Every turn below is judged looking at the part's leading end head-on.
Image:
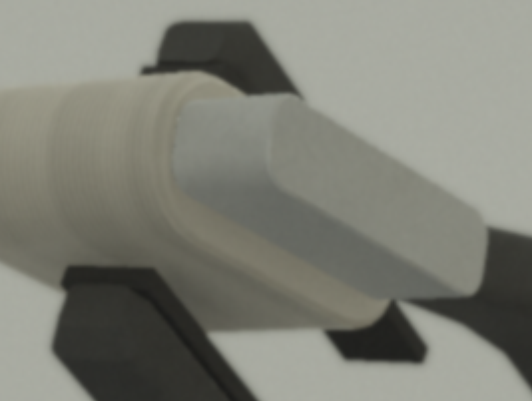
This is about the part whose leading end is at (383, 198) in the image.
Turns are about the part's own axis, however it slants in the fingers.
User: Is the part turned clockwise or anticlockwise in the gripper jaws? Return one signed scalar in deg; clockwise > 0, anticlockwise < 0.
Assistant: -15.5
